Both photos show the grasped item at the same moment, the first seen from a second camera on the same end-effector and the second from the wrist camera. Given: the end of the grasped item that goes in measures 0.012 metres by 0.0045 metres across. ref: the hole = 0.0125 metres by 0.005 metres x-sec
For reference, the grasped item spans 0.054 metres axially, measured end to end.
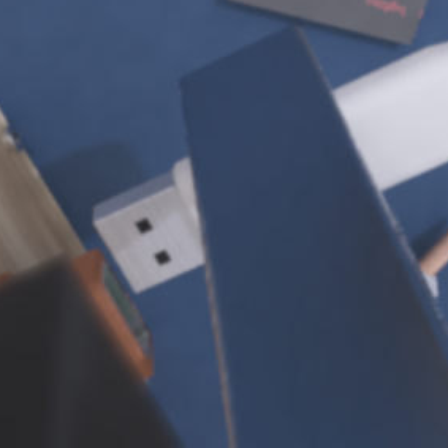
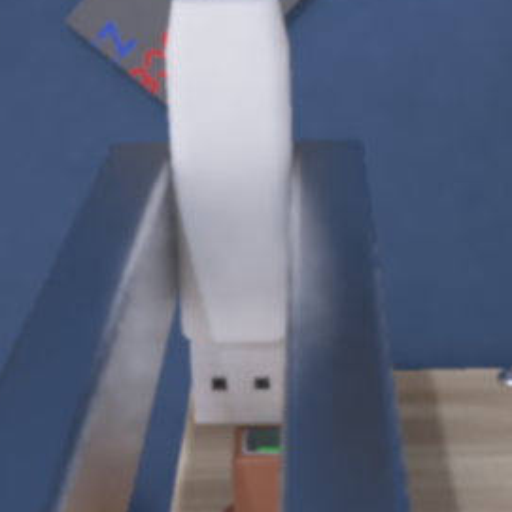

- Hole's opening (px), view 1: (126, 310)
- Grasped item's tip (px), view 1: (114, 249)
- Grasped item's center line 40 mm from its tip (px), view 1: (395, 123)
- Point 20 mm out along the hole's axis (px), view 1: (265, 248)
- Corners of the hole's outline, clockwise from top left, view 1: (104, 262), (147, 333), (149, 358), (104, 285)
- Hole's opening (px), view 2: (296, 440)
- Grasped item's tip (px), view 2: (243, 414)
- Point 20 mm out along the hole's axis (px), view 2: (292, 294)
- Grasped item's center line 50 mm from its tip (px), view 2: (226, 29)
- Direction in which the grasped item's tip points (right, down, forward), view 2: [0.02, 0.94, 0.33]
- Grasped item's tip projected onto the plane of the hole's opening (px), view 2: (243, 426)
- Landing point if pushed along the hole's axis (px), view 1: (102, 255)
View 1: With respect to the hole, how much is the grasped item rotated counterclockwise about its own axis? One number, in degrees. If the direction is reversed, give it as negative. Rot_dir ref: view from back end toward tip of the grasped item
0
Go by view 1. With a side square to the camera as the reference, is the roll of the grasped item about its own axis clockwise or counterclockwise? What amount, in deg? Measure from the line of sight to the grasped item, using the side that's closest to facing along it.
Counterclockwise, 29 degrees
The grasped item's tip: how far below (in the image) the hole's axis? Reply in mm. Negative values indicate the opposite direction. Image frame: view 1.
-7.6
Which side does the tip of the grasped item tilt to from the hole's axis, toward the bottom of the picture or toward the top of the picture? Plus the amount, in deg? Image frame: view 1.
0 degrees
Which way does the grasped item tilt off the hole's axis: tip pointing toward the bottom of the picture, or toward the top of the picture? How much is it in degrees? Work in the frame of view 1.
0 degrees
